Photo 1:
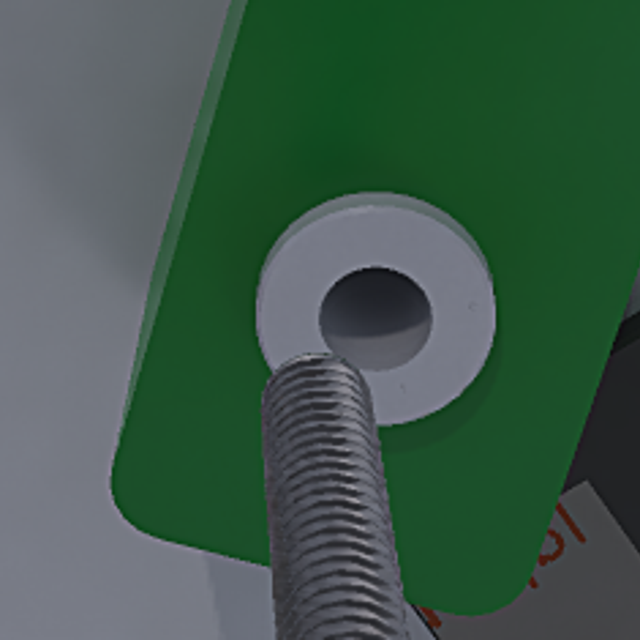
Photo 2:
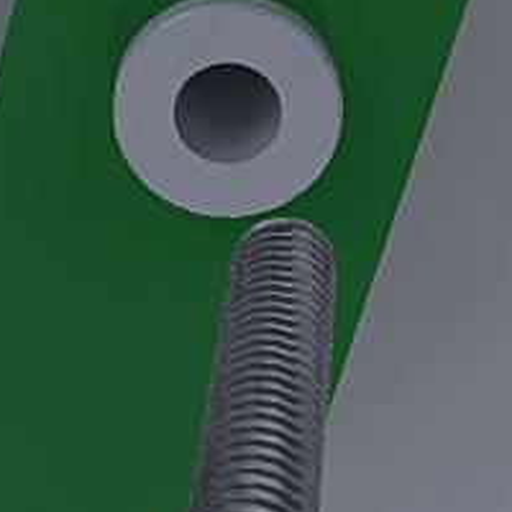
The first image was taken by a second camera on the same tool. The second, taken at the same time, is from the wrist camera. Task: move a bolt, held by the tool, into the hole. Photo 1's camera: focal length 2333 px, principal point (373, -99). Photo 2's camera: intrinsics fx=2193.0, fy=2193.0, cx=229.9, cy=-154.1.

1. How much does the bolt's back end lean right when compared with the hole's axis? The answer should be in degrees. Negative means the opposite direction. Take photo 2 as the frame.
-4
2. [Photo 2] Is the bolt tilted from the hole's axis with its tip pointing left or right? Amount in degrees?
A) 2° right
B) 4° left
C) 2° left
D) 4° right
D
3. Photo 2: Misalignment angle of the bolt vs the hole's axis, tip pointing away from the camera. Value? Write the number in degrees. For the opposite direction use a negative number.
0
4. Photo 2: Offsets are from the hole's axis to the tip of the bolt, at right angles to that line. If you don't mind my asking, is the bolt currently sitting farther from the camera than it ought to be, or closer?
farther
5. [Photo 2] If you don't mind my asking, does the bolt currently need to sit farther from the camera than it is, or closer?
closer
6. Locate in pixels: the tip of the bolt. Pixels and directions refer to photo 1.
(315, 400)
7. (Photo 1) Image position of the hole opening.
(375, 319)
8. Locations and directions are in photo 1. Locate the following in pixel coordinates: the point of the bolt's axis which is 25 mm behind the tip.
(338, 599)
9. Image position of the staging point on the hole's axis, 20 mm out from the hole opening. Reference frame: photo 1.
(376, 444)
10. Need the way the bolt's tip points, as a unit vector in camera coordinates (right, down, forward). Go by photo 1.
[-0.08, -0.28, 0.96]
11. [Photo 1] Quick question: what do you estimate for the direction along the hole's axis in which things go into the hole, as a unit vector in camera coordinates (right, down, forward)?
[0.00, -0.27, 0.96]
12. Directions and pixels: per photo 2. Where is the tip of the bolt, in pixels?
(284, 261)
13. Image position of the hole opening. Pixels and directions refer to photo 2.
(227, 113)
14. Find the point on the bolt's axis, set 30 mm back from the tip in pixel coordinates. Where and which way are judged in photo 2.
(257, 479)
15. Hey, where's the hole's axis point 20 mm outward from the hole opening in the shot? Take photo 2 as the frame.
(226, 218)
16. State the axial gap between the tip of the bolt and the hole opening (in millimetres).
20.0 mm
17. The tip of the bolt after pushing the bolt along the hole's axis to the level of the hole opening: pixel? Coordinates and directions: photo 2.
(279, 153)
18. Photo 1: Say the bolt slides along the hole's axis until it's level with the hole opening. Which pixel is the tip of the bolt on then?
(320, 278)
